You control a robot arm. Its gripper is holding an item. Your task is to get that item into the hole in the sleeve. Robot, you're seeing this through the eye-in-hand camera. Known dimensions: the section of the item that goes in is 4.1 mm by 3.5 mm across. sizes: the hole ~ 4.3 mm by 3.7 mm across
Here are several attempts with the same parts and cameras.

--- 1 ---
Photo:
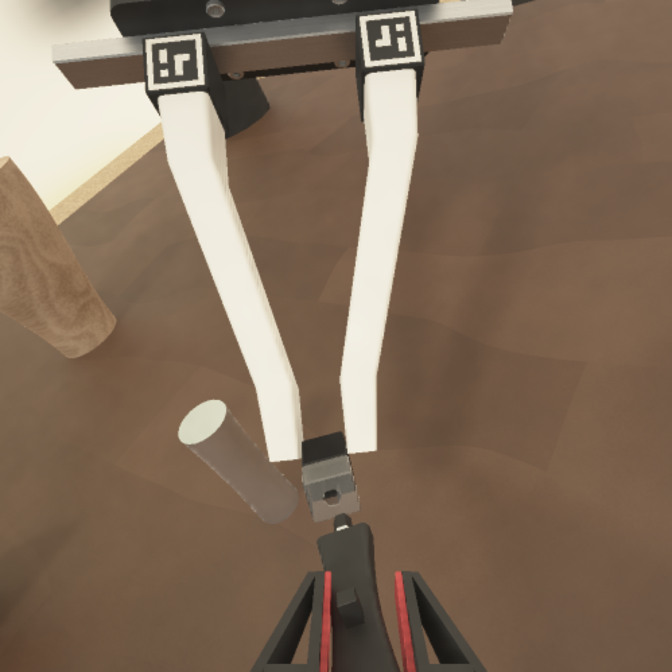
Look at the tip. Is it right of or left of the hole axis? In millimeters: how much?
right, 1 mm

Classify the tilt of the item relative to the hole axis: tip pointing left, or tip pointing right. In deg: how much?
0 degrees

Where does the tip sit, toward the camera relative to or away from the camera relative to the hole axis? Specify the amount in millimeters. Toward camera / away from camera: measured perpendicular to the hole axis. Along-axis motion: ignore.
0 mm

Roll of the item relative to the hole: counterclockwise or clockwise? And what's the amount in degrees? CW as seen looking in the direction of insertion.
counterclockwise, 4 degrees
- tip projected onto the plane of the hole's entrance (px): [338, 498]
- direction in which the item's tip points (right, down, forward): [-0.09, -0.28, 0.96]

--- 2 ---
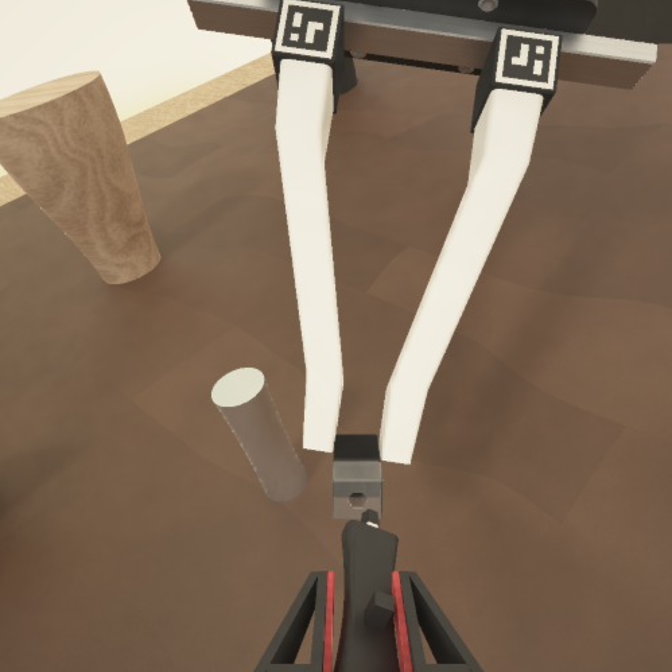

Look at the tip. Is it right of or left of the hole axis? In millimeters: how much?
right, 3 mm

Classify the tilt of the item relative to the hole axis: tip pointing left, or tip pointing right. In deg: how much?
right, 3 degrees

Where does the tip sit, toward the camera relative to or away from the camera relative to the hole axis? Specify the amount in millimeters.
toward, 1 mm

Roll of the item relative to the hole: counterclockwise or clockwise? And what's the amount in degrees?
clockwise, 22 degrees
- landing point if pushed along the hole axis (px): [368, 495]
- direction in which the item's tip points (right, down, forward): [0.05, -0.32, 0.95]

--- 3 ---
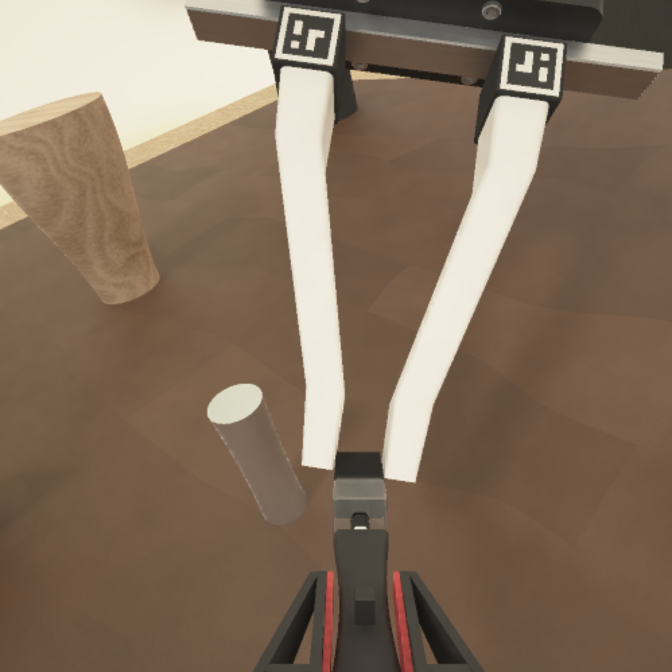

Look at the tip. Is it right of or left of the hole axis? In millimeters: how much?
0 mm

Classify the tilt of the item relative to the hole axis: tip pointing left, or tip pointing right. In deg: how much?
0 degrees

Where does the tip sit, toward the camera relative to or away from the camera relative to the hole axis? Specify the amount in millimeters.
0 mm

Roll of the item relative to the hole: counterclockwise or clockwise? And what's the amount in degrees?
0 degrees
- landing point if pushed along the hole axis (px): [359, 520]
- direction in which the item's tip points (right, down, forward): [0.00, -0.27, 0.96]

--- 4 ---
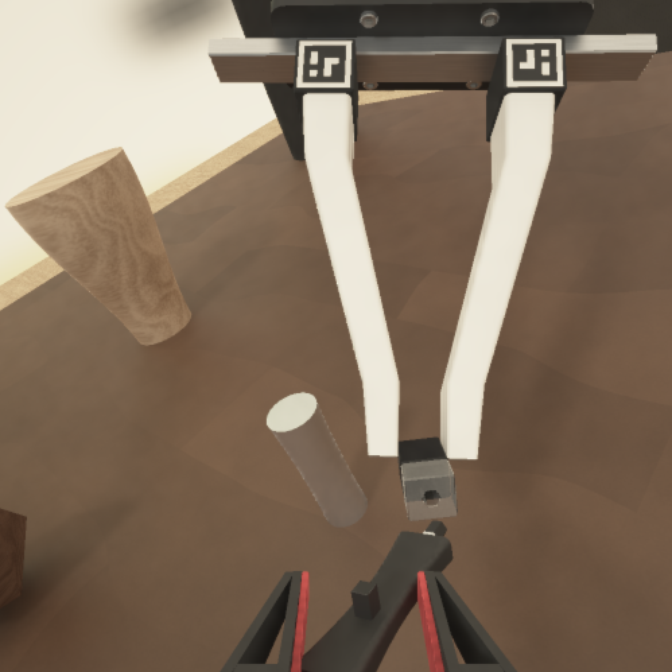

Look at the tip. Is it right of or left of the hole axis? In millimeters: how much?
0 mm

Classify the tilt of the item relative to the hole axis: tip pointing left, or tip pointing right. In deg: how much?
right, 29 degrees

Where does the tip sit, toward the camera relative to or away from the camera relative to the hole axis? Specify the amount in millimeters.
away, 1 mm

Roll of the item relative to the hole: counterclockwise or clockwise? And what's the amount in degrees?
counterclockwise, 2 degrees
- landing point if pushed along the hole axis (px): [431, 502]
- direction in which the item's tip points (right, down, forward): [0.50, -0.25, 0.83]

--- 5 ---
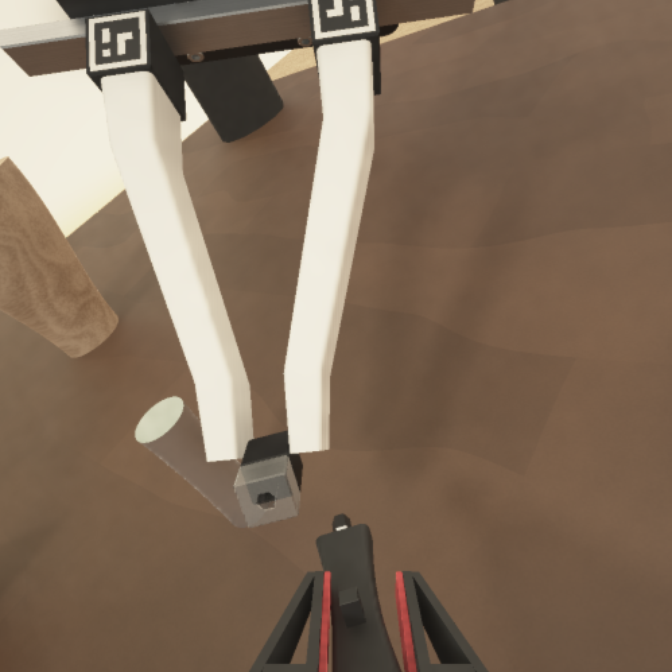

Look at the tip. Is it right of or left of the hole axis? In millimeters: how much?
right, 16 mm

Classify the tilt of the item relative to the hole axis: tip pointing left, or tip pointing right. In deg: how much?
left, 4 degrees

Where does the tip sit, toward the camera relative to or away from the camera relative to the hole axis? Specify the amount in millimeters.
away, 4 mm

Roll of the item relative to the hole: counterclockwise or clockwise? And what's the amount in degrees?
0 degrees
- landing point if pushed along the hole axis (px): [340, 520]
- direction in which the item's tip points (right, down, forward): [-0.10, -0.28, 0.96]

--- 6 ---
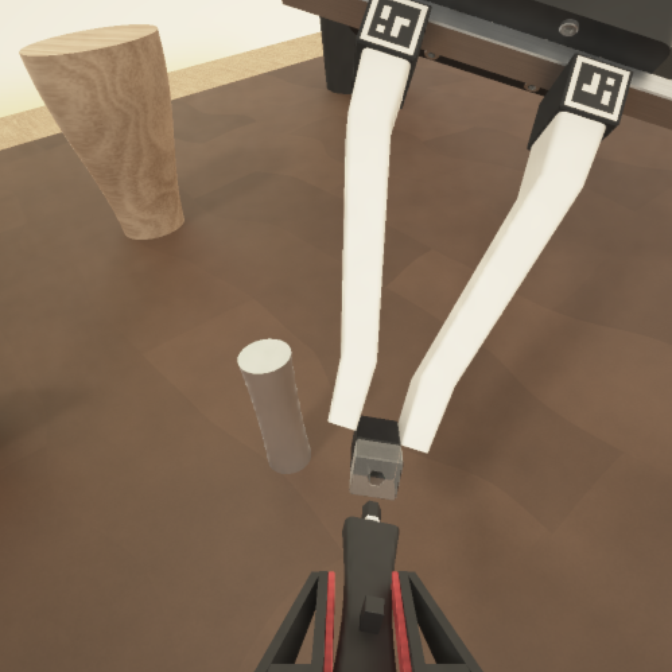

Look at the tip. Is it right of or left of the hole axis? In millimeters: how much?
left, 1 mm

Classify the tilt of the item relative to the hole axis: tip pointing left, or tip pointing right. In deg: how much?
right, 3 degrees

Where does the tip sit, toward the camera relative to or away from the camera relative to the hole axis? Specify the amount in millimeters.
toward, 2 mm

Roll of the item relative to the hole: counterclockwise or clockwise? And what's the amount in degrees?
clockwise, 2 degrees
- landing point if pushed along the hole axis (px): [370, 470]
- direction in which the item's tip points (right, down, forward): [0.07, -0.41, 0.91]

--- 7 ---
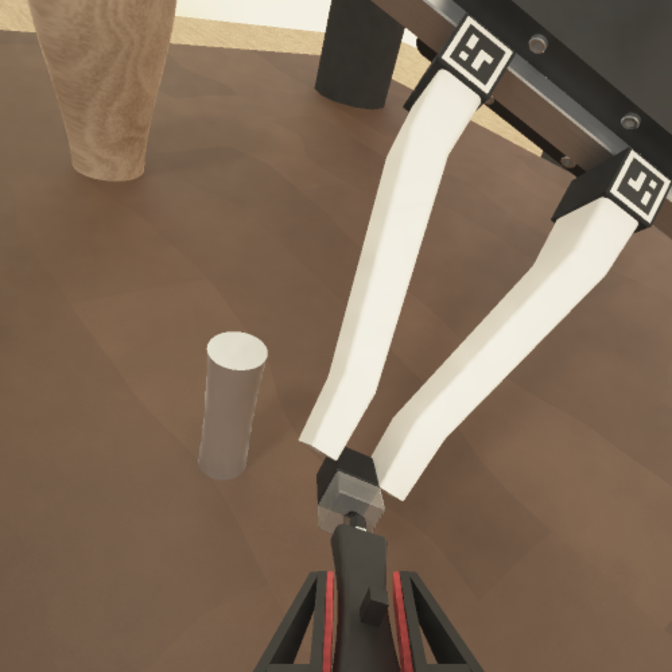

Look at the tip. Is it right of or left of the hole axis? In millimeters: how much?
right, 1 mm

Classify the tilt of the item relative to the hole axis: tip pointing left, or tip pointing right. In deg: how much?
right, 3 degrees

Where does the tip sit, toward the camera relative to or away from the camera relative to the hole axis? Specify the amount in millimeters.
toward, 1 mm

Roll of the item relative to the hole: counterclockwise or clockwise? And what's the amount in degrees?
counterclockwise, 6 degrees
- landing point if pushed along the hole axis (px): [356, 515]
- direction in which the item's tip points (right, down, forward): [-0.01, -0.26, 0.96]

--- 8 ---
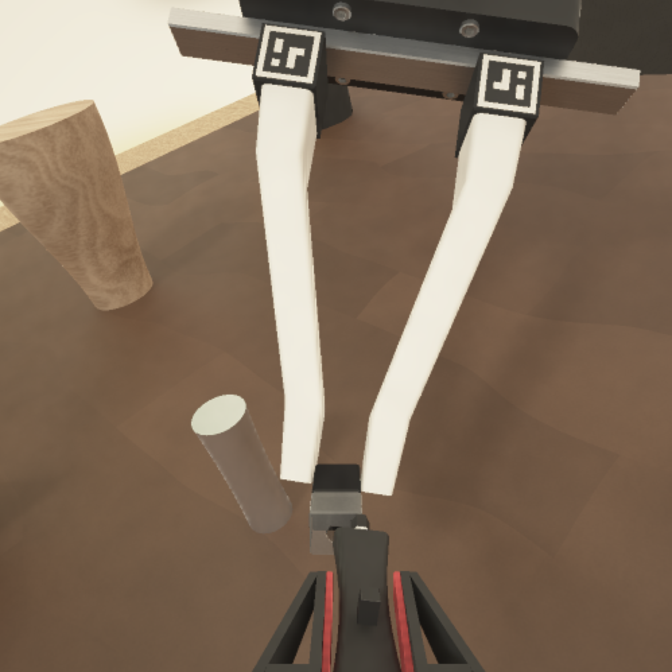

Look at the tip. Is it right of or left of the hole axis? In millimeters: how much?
right, 5 mm

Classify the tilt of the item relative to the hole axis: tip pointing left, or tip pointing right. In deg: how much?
0 degrees

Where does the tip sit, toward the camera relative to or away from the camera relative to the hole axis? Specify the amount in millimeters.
toward, 4 mm

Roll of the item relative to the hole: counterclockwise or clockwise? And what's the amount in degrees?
clockwise, 7 degrees
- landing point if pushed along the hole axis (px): [359, 518]
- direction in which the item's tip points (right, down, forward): [0.00, -0.27, 0.96]
